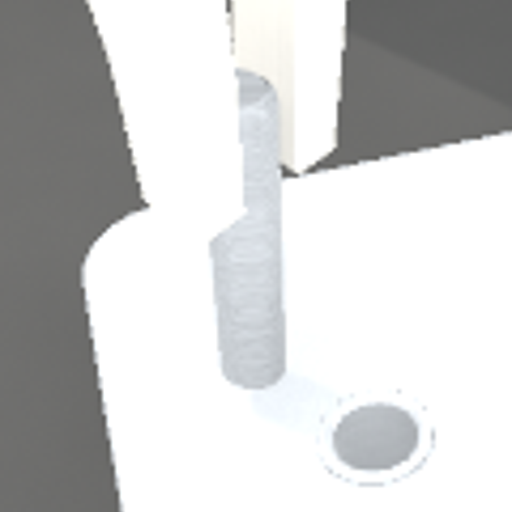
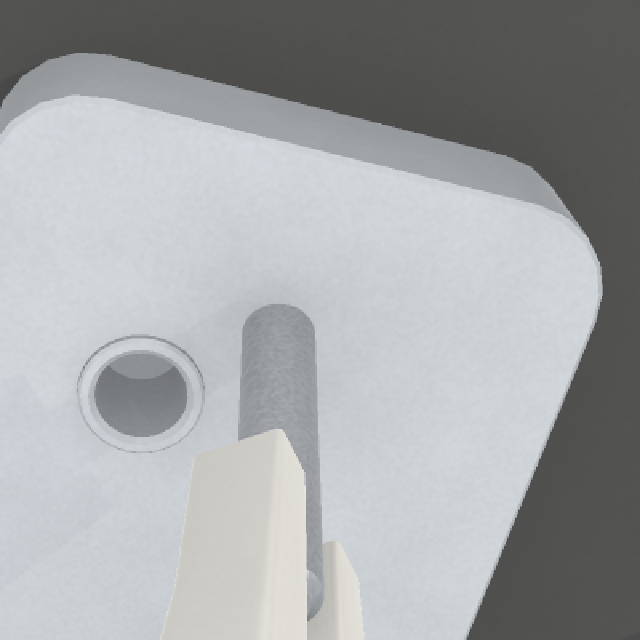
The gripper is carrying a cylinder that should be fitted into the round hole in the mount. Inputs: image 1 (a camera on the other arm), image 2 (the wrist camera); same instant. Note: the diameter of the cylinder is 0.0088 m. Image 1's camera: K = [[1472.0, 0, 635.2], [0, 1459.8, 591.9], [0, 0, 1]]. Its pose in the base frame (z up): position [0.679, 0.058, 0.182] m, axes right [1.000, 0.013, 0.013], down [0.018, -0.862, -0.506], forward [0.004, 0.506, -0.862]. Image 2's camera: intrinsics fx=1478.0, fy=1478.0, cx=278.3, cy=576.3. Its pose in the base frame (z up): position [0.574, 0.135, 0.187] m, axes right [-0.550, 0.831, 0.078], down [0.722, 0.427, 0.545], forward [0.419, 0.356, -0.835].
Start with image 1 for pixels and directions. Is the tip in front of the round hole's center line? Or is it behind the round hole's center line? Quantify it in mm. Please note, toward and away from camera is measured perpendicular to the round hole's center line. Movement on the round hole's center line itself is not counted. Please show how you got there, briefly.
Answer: Image 1: tip at [253, 370], round hole at [374, 433]
Image 2: tip at [278, 329], round hole at [141, 398]
Let g be the gap along the axis, d the offset away from image 1's camera, and s the offset to the right in image 1
s ≈ -13.3 mm
In image 1 it looks 11.8 mm out along the axis: 0.61 g + 0.79 d + 0.04 s = 11.8
In image 2 it looks 16.4 mm across the axis (right is positive): 0.98 d - 0.2 s = 16.4
Solving: g = 2.1 mm, d = 14.0 mm
Answer: behind, 14.0 mm
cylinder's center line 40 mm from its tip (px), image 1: [240, 147]
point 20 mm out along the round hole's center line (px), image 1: [352, 336]
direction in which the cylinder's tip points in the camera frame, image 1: [-0.18, 0.51, 0.84]
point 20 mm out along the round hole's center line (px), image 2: [141, 477]
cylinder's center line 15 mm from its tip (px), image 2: [278, 401]
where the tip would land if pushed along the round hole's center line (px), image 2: [277, 323]
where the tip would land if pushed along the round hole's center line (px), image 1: [256, 379]
